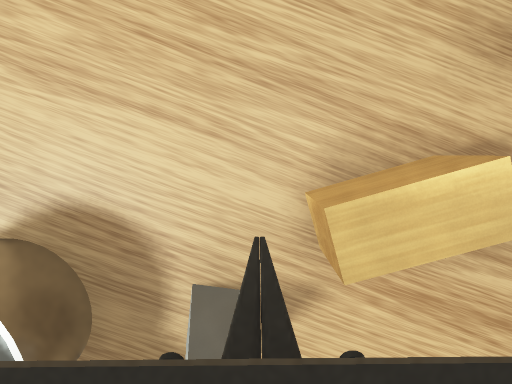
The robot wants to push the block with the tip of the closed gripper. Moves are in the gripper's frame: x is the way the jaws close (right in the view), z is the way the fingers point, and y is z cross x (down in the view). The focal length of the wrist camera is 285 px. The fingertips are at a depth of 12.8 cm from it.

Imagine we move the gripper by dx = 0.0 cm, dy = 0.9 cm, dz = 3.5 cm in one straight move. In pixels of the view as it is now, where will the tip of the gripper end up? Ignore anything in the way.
(259, 227)

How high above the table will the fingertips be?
0.7 cm

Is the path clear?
Yes

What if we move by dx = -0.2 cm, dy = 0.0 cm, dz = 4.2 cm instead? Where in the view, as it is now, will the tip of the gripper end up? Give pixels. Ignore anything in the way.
(255, 208)

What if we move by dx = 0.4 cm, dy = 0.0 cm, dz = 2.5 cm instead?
(266, 221)
